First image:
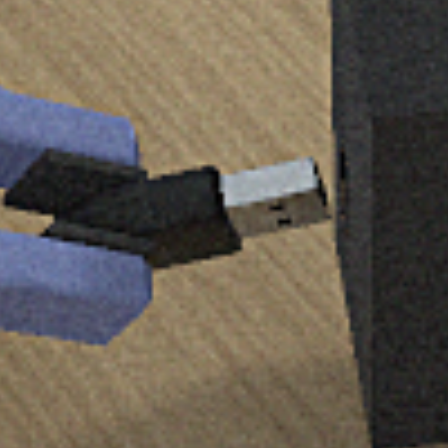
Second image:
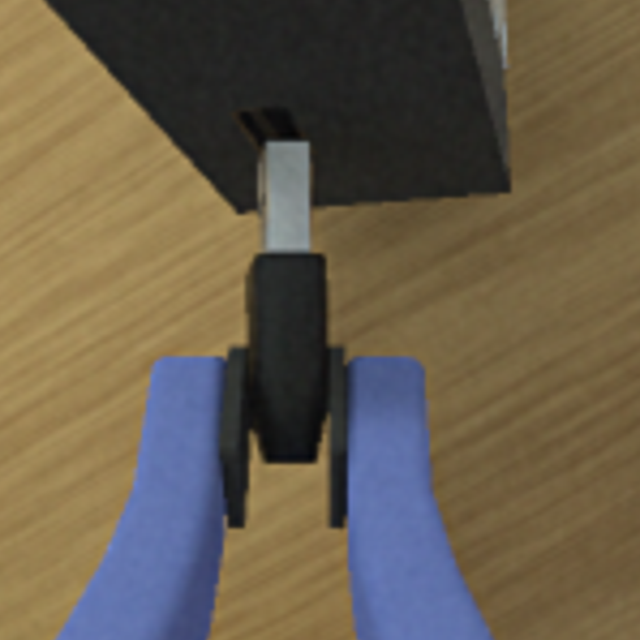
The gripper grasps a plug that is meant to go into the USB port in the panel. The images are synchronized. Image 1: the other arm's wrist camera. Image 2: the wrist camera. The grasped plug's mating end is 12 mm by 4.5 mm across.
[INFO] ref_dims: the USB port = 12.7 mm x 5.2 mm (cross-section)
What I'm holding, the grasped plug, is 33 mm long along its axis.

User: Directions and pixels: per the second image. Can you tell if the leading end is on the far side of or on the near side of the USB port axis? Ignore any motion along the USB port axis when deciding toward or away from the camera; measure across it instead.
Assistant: near side

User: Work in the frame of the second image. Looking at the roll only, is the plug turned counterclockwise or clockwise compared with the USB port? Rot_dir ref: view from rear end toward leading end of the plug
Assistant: clockwise

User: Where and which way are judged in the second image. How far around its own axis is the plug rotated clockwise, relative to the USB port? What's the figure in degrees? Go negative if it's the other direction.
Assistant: 21

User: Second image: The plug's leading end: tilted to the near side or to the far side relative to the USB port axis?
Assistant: near side

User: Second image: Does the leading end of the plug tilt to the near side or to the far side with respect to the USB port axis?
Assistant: near side
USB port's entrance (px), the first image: (344, 186)
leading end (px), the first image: (322, 188)
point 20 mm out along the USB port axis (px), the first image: (186, 204)
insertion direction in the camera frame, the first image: [0.99, -0.10, 0.12]
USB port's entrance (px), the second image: (274, 134)
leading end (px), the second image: (283, 151)
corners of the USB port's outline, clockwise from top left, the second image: (234, 112), (282, 107), (312, 153), (268, 157)
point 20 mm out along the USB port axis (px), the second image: (271, 310)
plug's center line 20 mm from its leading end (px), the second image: (285, 338)
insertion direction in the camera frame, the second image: [0.00, -0.96, 0.28]
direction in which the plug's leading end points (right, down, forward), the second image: [-0.02, -0.99, 0.11]
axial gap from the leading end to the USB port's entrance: 3 mm
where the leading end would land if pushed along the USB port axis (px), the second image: (283, 126)
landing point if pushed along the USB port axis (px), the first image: (346, 186)

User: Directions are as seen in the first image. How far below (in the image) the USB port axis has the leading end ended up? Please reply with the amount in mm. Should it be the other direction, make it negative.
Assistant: 0

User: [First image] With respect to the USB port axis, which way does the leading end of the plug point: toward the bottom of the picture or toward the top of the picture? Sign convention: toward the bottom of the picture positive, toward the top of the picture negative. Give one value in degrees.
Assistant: -6
